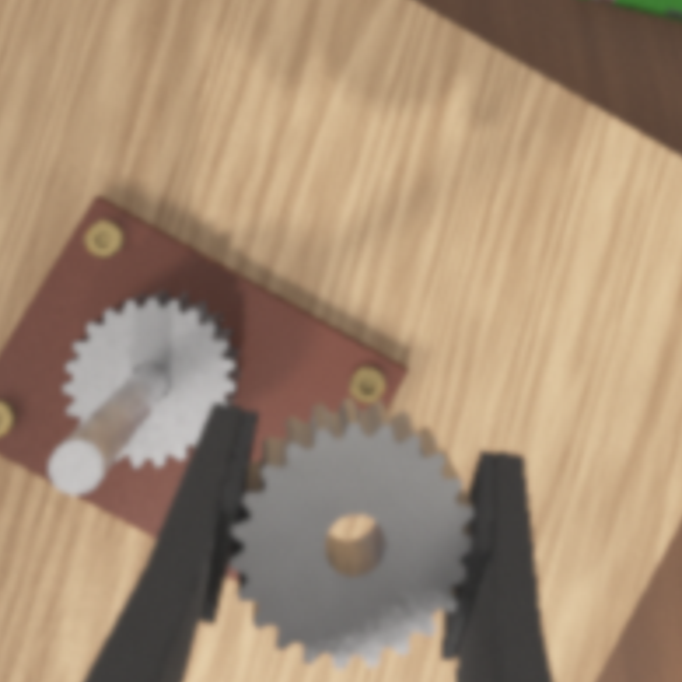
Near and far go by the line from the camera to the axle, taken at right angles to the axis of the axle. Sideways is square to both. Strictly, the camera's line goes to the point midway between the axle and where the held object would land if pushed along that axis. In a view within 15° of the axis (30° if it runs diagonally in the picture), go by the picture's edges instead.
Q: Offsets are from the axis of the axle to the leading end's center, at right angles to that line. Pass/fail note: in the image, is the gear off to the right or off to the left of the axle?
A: Off to the right
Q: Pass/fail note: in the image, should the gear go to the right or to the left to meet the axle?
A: To the left
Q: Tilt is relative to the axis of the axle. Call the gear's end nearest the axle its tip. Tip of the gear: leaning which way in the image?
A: Left
